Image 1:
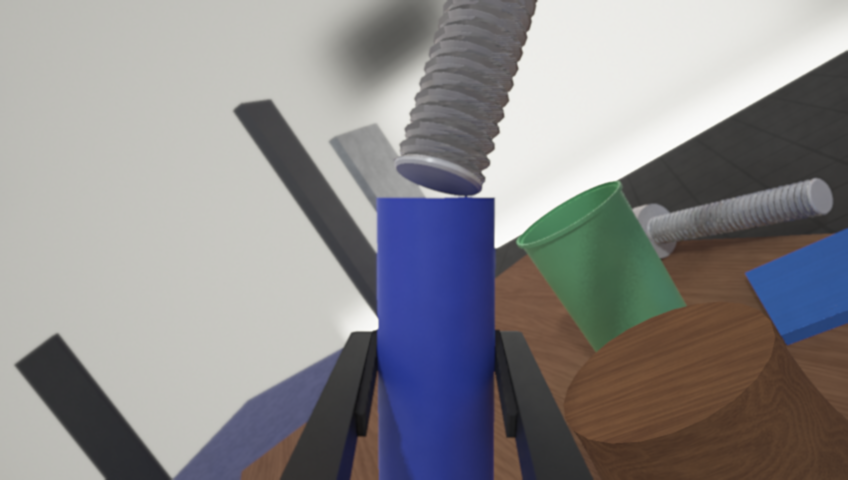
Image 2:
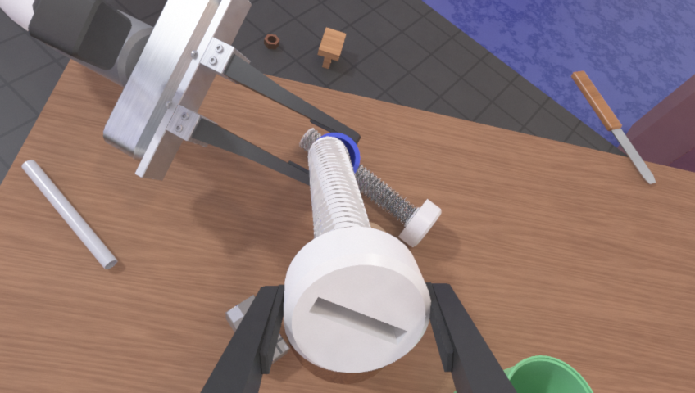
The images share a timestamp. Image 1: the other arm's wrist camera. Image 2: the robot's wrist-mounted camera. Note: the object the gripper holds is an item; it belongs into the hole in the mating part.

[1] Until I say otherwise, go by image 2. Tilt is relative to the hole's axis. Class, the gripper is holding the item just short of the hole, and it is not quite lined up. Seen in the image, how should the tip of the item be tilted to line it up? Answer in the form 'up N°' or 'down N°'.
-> down 21°
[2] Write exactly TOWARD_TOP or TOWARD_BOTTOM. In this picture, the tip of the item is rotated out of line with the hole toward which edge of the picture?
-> TOWARD_TOP
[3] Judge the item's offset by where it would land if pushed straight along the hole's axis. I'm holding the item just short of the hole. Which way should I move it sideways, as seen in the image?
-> Right.
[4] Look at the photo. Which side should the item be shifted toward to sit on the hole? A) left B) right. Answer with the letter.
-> B
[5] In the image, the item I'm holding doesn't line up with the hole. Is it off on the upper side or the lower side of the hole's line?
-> upper
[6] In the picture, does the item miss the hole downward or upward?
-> It misses upward in the picture.
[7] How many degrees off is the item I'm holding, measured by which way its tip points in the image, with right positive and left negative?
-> -5°
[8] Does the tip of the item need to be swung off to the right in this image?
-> Yes.
